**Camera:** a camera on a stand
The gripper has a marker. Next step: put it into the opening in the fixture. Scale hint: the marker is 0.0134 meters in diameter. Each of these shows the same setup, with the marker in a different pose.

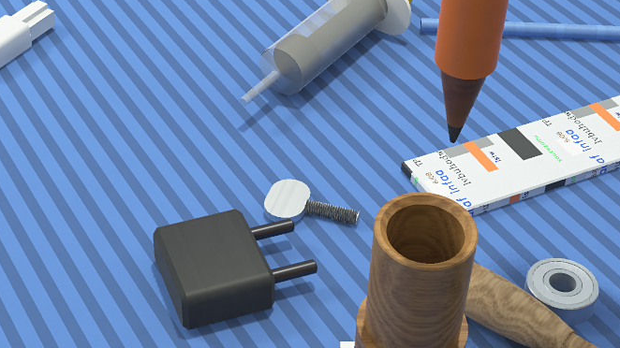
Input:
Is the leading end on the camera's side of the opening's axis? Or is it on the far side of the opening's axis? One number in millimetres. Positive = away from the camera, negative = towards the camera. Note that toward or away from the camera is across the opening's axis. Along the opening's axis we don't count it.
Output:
8.8
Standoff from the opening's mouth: 21.7 mm

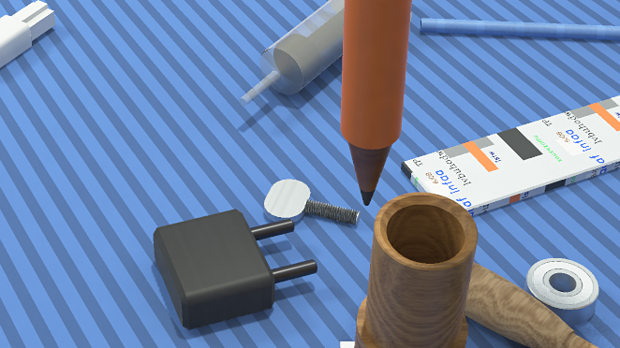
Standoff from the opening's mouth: 7.0 mm

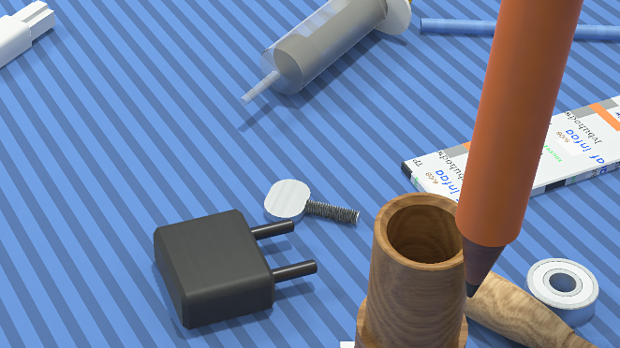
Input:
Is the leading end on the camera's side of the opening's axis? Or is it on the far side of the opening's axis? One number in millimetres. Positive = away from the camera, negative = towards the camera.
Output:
-19.8
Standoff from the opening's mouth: 3.4 mm

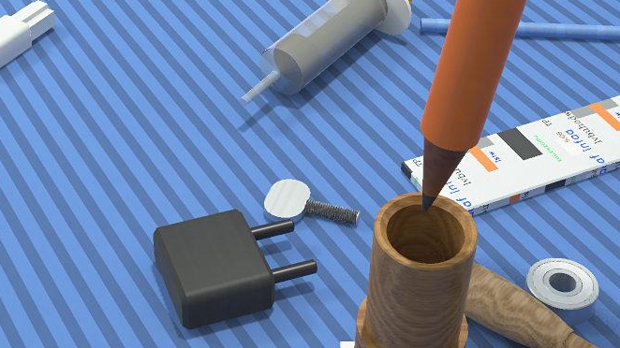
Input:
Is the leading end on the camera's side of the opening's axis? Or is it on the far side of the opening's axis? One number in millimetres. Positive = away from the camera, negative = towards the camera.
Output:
2.1
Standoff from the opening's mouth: 4.3 mm

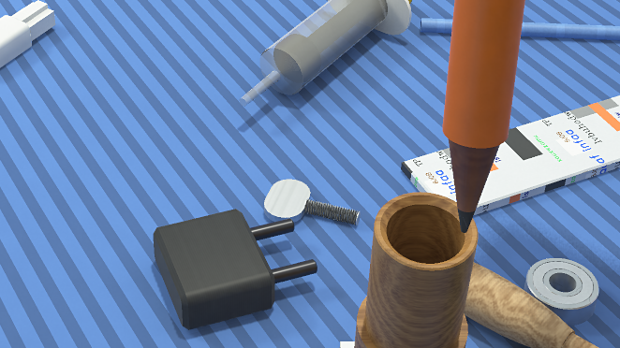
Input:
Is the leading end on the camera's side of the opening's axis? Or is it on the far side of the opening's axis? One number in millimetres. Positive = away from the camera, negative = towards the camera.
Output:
-13.7
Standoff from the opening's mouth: 17.2 mm

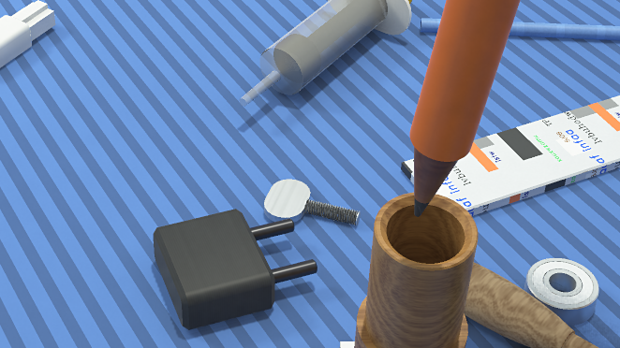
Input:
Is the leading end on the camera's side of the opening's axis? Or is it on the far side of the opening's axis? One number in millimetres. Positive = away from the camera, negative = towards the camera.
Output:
-4.5
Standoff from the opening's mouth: 9.6 mm

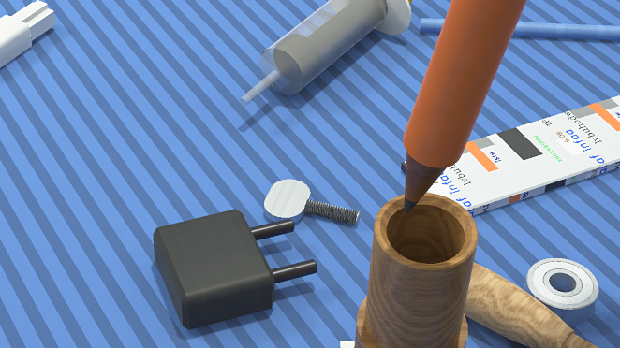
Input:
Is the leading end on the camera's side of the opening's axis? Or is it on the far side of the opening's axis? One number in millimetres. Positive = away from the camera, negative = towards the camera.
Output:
2.2
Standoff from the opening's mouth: 2.9 mm
